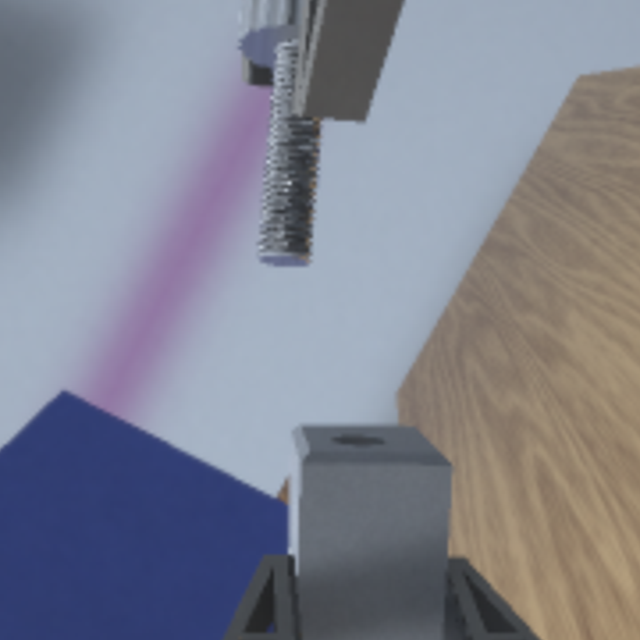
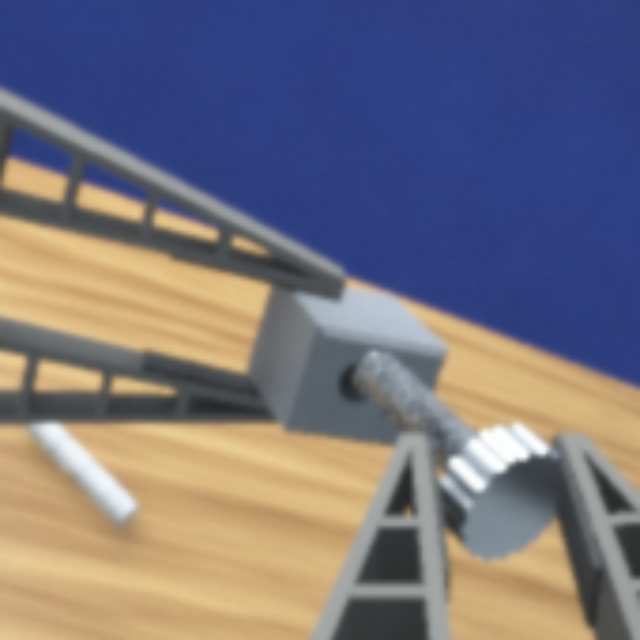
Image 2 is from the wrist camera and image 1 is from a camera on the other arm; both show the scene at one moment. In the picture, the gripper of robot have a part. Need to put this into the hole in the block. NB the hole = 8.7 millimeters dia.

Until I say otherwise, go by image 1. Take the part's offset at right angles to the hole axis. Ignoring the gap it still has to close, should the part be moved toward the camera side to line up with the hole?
No

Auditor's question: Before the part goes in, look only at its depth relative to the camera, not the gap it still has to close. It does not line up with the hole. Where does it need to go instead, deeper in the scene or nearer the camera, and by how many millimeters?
Deeper in the scene, 12.6 mm

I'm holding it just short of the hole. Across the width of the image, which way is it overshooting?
To the left.

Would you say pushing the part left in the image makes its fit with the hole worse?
Yes

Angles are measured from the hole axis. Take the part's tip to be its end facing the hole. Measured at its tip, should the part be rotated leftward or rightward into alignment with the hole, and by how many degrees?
Rightward, 3°

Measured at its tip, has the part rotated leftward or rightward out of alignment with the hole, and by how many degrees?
Leftward, 3°

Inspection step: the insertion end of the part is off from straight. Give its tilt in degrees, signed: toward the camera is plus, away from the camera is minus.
13°
